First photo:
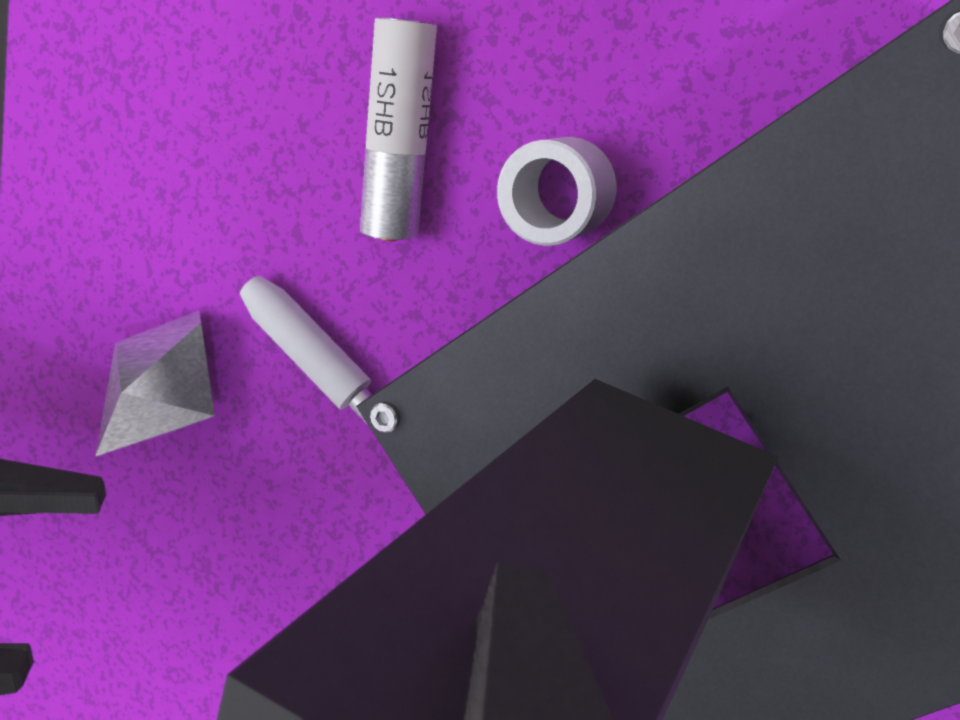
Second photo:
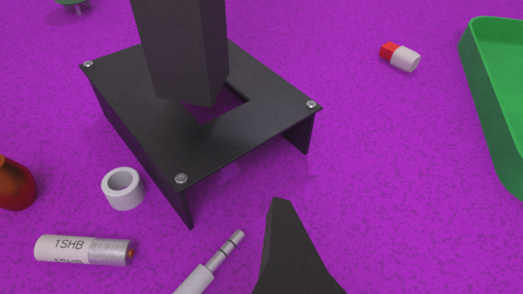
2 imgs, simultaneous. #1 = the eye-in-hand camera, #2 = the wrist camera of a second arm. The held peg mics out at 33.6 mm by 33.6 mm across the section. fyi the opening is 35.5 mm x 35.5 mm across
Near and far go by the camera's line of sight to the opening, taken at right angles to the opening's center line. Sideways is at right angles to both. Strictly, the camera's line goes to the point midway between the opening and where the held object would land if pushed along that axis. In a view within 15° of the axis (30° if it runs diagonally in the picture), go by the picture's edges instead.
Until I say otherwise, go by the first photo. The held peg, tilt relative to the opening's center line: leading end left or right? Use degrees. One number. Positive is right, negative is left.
+1
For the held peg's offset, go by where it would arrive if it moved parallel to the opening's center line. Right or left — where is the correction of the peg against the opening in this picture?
Right
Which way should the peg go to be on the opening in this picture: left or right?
right
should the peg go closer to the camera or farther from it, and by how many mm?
farther from the camera, 4.8 mm
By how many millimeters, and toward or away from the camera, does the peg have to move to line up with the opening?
4.8 mm away from the camera.
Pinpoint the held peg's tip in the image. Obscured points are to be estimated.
(651, 499)
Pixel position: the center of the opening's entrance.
(697, 516)
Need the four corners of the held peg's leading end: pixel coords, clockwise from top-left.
(594, 378), (778, 456), (708, 619), (539, 537)
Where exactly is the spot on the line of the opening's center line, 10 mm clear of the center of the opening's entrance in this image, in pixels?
(686, 537)
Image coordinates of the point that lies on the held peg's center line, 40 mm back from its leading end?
(580, 597)
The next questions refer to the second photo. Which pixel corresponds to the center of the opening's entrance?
(210, 96)
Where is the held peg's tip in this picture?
(194, 84)
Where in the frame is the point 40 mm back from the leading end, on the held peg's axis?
(184, 22)
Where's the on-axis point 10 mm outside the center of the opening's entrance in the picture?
(208, 84)
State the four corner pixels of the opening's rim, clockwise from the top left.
(172, 93), (217, 73), (248, 99), (201, 123)
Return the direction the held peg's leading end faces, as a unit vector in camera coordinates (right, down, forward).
[-0.02, 0.66, 0.75]
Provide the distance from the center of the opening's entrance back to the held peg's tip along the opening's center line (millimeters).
14.2 mm
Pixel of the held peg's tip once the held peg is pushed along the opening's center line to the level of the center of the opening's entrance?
(197, 102)
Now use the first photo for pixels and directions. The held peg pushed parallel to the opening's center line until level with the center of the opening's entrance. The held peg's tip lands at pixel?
(669, 473)
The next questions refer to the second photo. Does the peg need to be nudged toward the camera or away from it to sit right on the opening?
Away from it
